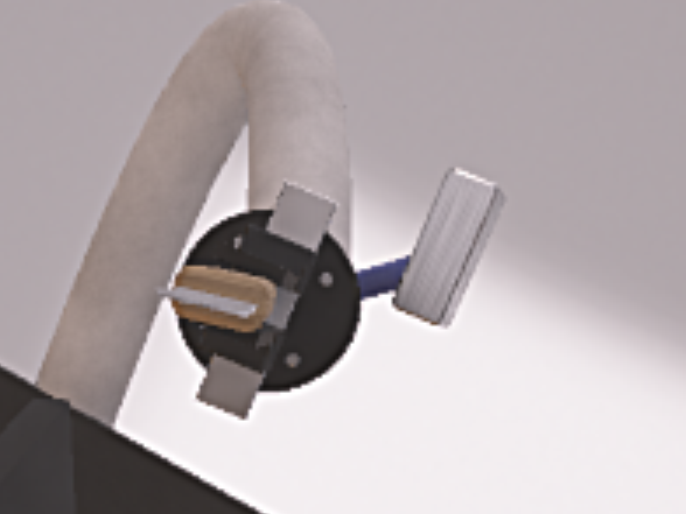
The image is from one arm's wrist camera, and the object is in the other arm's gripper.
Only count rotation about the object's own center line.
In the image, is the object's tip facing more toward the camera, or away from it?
Toward
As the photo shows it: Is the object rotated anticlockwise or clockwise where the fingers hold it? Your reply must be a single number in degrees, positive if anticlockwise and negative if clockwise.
+10
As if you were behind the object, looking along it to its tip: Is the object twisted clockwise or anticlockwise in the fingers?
Clockwise
